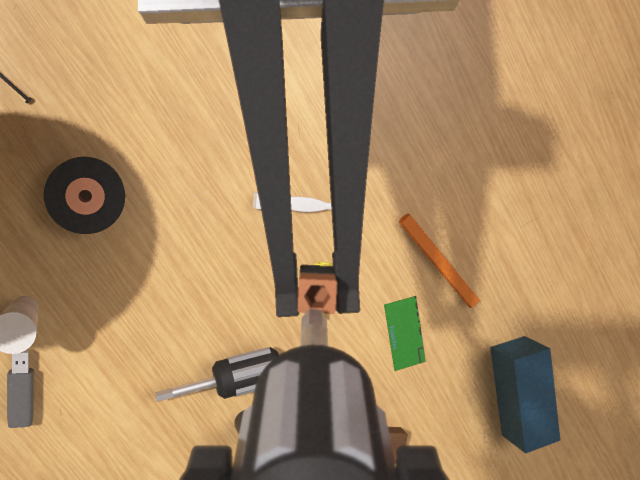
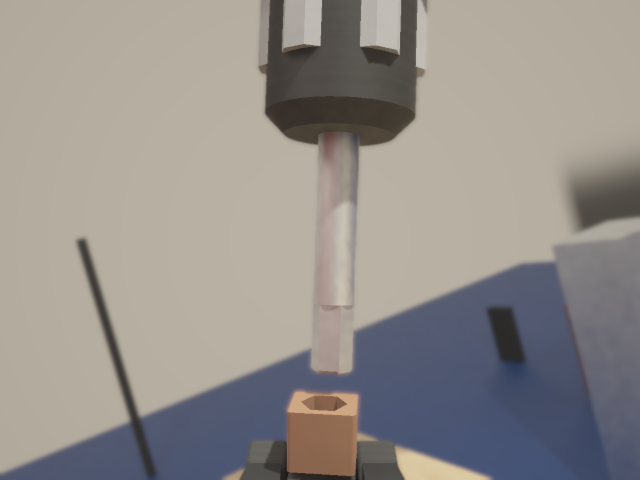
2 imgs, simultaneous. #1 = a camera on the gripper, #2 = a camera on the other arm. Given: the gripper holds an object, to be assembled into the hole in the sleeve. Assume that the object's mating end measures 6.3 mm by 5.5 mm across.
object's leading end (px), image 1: [314, 318]
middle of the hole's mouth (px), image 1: [317, 296]
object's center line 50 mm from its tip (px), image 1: [314, 433]
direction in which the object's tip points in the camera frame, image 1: [-0.01, -0.28, 0.96]
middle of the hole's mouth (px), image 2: [324, 402]
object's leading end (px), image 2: [331, 371]
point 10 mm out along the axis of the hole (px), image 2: [325, 334]
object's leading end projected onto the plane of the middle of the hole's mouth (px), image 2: [330, 391]
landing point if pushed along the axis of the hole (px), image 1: [314, 315]

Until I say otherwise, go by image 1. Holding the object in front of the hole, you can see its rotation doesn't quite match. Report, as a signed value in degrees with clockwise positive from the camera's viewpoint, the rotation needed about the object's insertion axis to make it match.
-5 degrees

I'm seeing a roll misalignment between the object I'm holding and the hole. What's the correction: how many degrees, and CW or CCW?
5° CCW

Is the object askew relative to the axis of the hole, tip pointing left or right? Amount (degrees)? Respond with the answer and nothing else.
right, 1 degree

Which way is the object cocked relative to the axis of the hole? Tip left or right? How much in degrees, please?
right, 1 degree

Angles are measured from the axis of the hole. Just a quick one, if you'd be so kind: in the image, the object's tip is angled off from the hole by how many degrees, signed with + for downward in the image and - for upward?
-9°

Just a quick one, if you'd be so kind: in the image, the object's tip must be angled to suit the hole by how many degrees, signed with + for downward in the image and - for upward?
+9°

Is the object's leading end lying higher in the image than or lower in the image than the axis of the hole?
lower

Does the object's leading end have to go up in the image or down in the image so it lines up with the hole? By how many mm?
up, 4.9 mm

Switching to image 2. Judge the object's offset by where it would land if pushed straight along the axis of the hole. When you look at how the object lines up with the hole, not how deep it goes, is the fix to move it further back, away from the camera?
No

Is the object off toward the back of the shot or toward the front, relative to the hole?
Toward the back
